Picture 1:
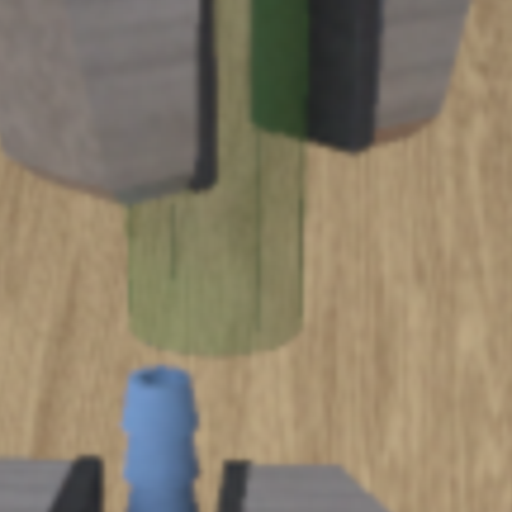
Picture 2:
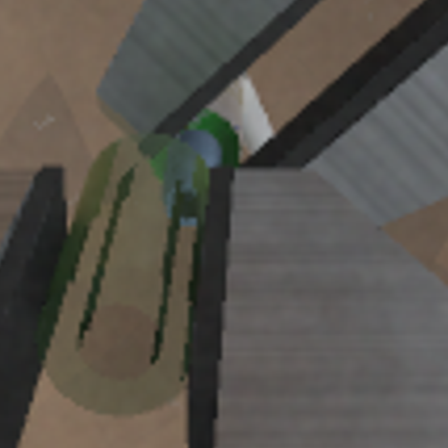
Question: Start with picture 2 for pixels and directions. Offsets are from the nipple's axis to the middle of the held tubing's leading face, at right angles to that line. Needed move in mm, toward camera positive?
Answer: -1.5 mm
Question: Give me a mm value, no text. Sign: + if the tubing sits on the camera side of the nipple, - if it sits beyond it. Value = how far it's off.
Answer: 1.5
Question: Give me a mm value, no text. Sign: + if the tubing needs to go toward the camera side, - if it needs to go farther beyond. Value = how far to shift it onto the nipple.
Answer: -1.5
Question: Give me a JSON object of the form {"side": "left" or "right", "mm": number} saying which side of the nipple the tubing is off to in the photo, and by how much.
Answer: {"side": "left", "mm": 3.1}
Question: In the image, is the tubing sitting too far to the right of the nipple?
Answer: No
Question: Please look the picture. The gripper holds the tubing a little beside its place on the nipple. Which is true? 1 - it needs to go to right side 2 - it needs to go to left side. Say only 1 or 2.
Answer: 1
